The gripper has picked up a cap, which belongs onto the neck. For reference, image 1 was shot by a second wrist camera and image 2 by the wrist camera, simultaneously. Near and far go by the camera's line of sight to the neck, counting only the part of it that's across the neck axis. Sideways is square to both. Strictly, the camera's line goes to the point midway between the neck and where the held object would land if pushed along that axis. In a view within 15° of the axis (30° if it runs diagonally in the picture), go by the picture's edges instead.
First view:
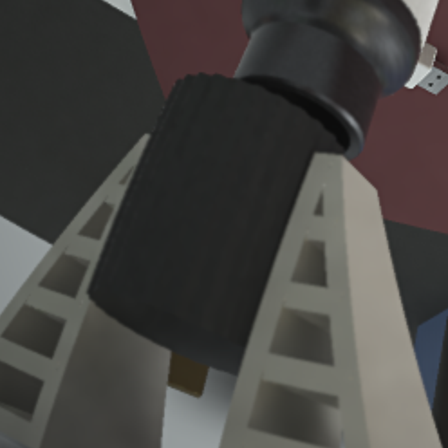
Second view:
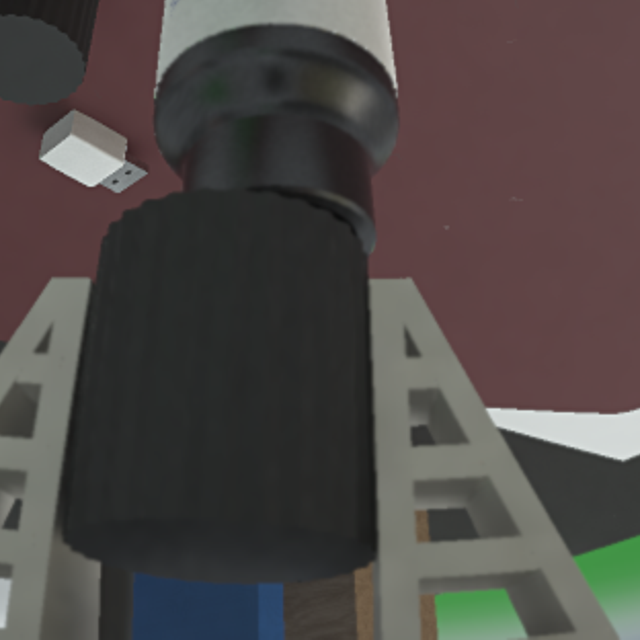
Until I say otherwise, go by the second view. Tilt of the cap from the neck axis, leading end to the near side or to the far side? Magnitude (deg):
1° to the near side
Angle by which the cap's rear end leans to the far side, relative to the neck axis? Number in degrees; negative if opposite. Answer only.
1
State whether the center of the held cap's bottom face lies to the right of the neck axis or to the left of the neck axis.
left
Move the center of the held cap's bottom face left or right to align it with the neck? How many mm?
4.5 mm right
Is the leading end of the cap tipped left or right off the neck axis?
right
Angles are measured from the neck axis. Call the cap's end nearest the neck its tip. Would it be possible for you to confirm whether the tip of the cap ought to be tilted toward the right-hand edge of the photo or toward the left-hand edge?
It ought to be tilted toward the left-hand edge.
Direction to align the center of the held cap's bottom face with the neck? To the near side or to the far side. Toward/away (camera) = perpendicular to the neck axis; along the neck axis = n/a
far side
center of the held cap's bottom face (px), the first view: (258, 134)
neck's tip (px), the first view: (293, 124)
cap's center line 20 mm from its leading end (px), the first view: (210, 265)
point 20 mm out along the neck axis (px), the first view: (250, 254)
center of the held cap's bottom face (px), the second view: (233, 263)
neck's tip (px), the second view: (277, 245)
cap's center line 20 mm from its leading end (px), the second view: (224, 447)
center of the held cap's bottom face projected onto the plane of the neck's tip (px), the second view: (234, 241)
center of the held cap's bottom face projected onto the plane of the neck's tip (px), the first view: (264, 118)
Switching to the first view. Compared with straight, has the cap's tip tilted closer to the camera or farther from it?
Closer to the camera.
